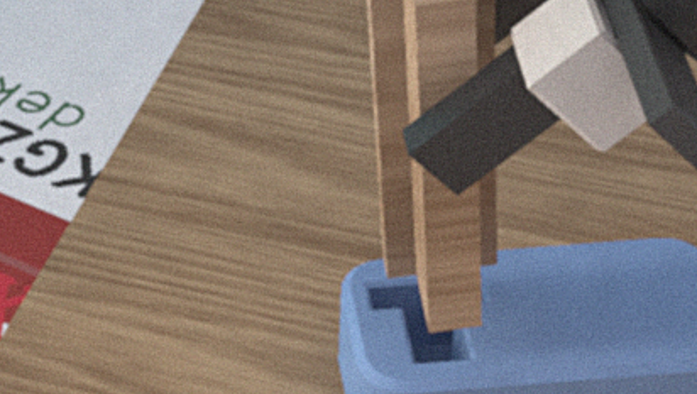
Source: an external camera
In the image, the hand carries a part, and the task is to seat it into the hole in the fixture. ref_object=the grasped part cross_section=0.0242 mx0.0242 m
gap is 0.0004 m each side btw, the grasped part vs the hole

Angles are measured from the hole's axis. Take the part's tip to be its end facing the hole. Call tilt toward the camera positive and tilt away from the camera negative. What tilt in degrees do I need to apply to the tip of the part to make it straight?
+3°
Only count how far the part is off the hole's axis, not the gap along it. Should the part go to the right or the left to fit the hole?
It should go to the left.
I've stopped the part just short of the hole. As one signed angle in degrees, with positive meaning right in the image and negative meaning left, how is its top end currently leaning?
-5°
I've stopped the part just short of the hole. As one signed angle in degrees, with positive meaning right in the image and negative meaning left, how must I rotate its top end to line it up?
5°
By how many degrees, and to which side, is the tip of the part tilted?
5° to the right
